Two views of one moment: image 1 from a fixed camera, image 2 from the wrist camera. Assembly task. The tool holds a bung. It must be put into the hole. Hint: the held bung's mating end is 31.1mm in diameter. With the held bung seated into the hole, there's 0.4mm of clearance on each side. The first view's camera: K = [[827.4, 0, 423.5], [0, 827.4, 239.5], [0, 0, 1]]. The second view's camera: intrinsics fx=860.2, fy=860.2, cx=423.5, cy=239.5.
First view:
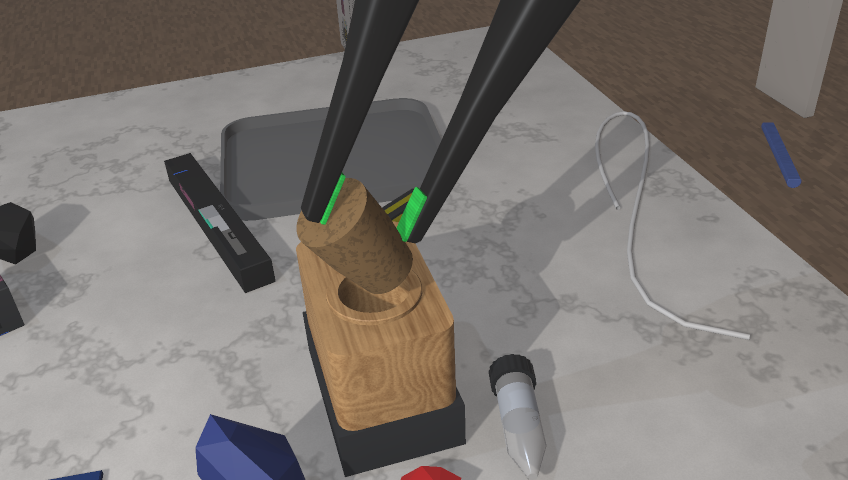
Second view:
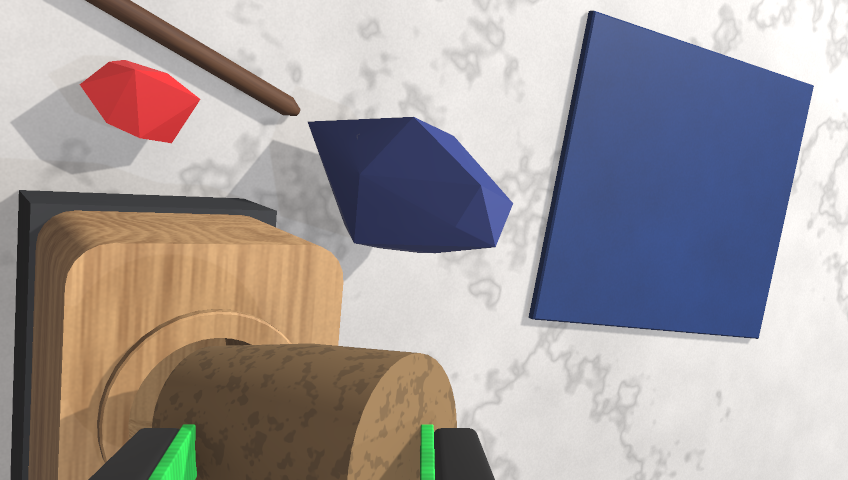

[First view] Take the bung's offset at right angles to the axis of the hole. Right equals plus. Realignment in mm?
-6.4 mm

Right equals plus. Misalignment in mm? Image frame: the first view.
6.4 mm

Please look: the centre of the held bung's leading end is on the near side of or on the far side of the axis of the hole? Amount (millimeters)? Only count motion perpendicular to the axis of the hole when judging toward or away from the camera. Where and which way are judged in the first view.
near side, 4.1 mm

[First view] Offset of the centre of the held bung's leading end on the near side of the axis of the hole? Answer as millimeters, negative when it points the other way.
+4.1

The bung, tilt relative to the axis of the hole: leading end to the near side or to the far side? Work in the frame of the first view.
far side

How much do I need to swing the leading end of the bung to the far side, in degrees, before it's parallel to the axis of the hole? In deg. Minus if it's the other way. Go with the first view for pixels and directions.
-12
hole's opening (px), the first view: (374,288)
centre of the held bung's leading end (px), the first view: (387,268)
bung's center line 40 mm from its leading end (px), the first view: (334,215)
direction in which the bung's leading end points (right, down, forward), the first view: [0.49, 0.55, 0.68]
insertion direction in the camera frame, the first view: [0.05, 0.81, 0.58]
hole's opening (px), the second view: (212,416)
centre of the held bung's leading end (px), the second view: (205,416)
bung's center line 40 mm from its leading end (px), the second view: (395,456)
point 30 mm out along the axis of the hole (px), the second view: (264,476)
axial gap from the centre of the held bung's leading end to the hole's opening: 13.7 mm
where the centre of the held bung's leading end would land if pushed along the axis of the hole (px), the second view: (185,392)
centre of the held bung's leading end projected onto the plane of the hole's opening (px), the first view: (389,293)

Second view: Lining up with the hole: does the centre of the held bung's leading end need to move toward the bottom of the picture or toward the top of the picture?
down
